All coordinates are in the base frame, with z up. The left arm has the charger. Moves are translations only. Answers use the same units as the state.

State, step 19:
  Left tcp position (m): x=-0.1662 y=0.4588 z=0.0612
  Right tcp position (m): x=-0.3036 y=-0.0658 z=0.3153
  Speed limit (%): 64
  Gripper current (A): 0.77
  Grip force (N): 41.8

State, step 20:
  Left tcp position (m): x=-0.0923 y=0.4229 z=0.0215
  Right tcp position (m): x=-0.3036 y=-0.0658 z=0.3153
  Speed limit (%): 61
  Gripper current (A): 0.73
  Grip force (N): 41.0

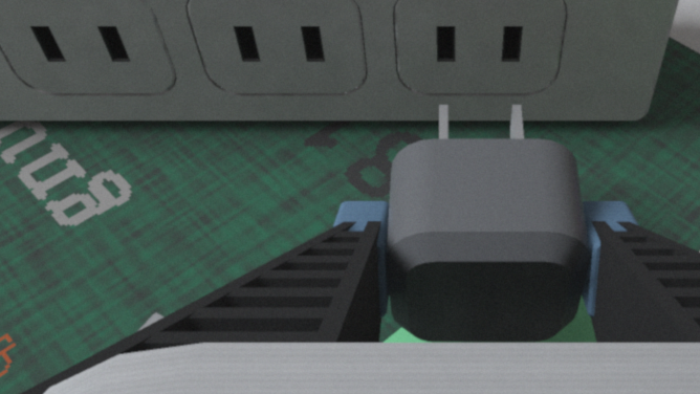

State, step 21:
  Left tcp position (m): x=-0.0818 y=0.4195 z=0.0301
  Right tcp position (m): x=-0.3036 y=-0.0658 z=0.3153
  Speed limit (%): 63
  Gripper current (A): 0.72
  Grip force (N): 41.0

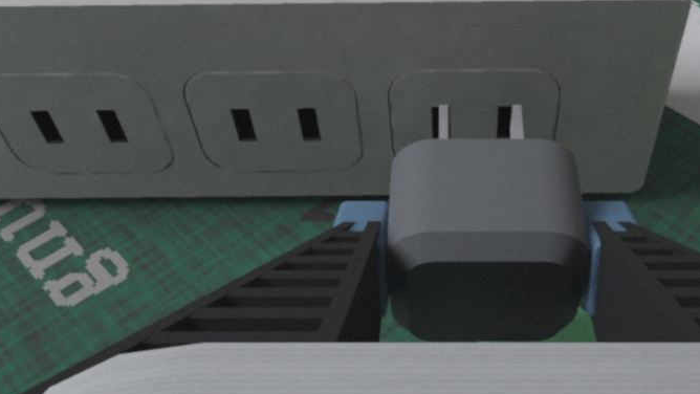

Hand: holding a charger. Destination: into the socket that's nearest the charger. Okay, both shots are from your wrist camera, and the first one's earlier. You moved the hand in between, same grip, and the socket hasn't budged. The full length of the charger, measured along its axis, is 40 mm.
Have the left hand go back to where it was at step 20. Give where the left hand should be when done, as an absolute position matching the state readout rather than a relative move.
x=-0.0923 y=0.4229 z=0.0215
